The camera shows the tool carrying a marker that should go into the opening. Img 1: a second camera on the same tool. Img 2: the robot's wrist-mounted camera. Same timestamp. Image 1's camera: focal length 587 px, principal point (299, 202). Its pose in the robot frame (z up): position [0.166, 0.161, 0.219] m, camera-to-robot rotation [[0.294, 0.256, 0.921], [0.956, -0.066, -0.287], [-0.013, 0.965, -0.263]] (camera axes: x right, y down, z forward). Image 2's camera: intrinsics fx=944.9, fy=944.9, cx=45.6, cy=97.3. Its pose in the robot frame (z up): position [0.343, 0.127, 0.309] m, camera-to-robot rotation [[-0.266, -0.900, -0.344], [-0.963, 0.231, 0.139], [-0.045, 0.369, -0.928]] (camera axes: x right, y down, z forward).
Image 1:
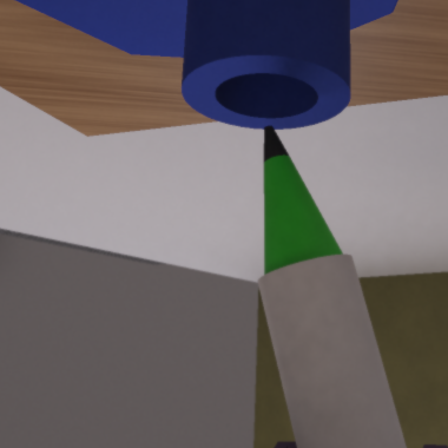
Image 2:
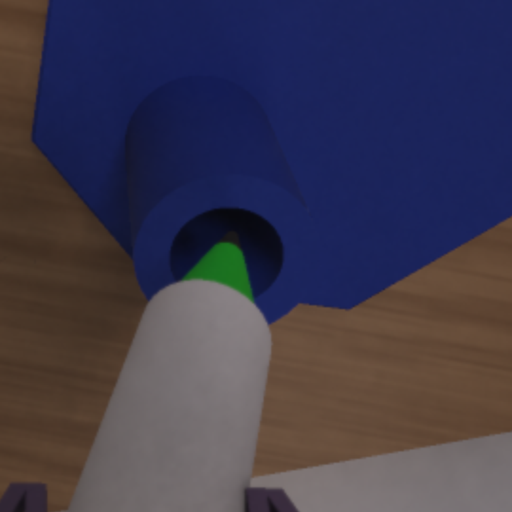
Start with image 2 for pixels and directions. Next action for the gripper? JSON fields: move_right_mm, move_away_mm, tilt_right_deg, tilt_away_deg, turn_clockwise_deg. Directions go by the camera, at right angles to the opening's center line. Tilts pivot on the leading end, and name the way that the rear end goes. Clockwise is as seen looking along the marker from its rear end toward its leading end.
{"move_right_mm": -1.8, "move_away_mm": 5.7, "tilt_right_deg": 14, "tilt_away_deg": 4, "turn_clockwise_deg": 0}
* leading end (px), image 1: (268, 127)
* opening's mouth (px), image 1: (266, 97)
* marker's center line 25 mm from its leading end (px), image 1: (301, 253)
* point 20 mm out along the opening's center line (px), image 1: (263, 204)
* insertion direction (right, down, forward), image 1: [0.01, -0.96, 0.26]
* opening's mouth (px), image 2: (226, 257)
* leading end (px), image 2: (232, 235)
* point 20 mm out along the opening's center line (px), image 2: (244, 330)
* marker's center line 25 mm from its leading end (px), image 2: (208, 324)
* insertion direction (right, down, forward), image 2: [0.05, -0.37, 0.93]
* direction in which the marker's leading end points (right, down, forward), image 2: [0.30, -0.35, 0.89]
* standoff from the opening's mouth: 3.3 mm
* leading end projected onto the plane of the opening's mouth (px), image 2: (229, 225)
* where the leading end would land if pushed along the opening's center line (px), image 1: (268, 111)
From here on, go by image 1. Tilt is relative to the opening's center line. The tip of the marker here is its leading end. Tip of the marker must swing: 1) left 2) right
2
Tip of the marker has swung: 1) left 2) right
1
